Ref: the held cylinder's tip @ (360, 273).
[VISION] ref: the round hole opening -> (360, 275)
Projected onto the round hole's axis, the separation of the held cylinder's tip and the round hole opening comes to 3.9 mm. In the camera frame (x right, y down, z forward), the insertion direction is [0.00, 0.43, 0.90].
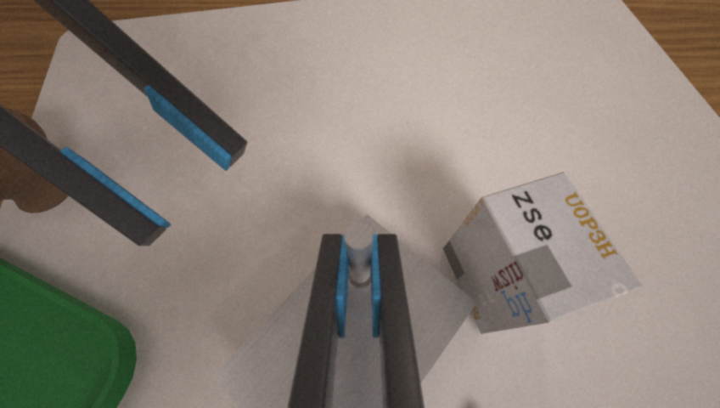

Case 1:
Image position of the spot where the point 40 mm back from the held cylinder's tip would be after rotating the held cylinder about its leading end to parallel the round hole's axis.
(358, 241)
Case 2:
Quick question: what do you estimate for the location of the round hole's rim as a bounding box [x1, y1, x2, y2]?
[348, 263, 371, 287]
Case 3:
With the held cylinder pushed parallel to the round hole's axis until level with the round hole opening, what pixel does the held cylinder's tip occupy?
(360, 275)
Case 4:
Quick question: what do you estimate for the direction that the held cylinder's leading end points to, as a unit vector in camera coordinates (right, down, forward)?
[0.00, 0.43, 0.90]
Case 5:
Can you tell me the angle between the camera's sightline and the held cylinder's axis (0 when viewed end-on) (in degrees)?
12°
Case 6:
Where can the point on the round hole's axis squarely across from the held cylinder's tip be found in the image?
(360, 273)
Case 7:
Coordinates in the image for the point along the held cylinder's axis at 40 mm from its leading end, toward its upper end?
(358, 242)
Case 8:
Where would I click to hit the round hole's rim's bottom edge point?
(360, 287)
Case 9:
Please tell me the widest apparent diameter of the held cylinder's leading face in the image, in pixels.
19 px
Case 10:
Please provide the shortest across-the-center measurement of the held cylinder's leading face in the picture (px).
19 px
